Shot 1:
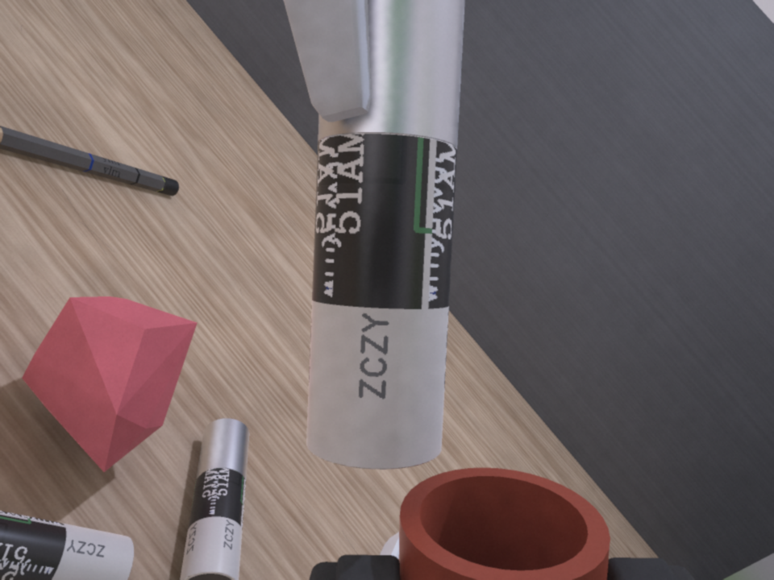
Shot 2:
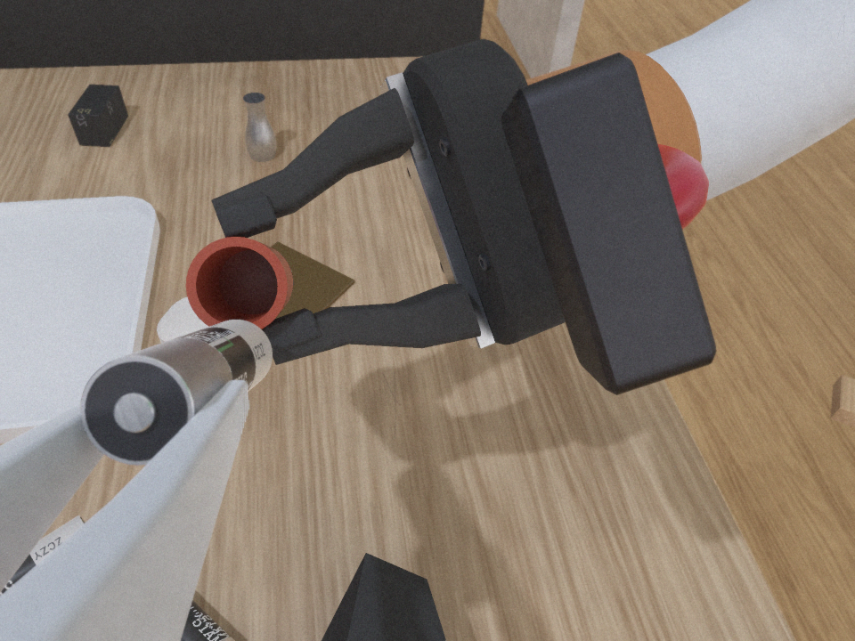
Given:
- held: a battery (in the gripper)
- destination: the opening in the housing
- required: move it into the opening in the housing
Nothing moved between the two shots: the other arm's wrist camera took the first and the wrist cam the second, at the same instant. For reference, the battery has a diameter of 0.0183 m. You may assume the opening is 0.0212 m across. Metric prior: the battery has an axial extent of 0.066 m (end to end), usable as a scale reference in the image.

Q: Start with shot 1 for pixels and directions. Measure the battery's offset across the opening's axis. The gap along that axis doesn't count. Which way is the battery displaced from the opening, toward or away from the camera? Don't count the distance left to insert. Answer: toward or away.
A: away

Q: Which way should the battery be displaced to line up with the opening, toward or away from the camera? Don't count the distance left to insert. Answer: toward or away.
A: toward

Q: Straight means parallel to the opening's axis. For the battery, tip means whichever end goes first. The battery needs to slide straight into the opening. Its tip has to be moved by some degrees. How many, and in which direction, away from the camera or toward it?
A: 7 degrees, away from the camera.

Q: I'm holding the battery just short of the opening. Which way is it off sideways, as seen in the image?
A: Left.
